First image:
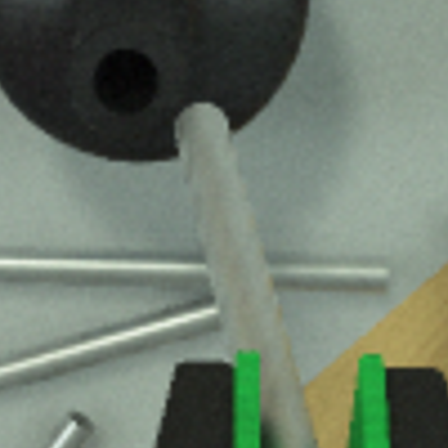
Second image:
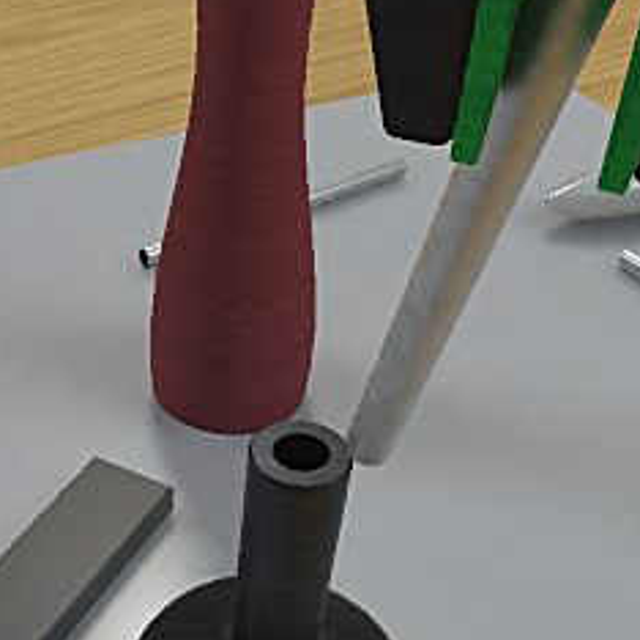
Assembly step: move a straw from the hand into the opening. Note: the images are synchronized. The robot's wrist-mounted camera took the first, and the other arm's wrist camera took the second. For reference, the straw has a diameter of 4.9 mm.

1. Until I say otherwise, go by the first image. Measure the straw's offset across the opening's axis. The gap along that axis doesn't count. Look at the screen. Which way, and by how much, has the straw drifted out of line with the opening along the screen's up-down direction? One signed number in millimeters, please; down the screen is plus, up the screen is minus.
+2.8 mm
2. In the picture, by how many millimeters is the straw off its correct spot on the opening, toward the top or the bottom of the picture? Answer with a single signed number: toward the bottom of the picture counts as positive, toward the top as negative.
+2.8 mm
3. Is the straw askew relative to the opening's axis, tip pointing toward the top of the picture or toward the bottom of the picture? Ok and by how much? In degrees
up, 16 deg
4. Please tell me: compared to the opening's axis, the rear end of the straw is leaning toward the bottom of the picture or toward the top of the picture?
down
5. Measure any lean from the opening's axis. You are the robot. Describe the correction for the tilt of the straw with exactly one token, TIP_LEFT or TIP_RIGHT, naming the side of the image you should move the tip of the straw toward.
TIP_RIGHT
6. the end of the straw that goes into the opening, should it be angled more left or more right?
right
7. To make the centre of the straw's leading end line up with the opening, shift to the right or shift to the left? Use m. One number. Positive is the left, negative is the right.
0.0071
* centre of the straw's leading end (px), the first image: (200, 126)
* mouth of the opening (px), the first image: (125, 81)
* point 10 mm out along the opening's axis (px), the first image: (121, 108)
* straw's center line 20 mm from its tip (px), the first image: (233, 251)
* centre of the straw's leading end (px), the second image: (369, 444)
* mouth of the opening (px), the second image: (301, 452)
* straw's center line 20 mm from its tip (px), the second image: (427, 314)
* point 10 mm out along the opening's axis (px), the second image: (312, 373)
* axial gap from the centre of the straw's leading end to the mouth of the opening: 0.0052 m
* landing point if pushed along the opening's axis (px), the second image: (360, 484)
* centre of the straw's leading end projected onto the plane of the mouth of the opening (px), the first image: (200, 112)
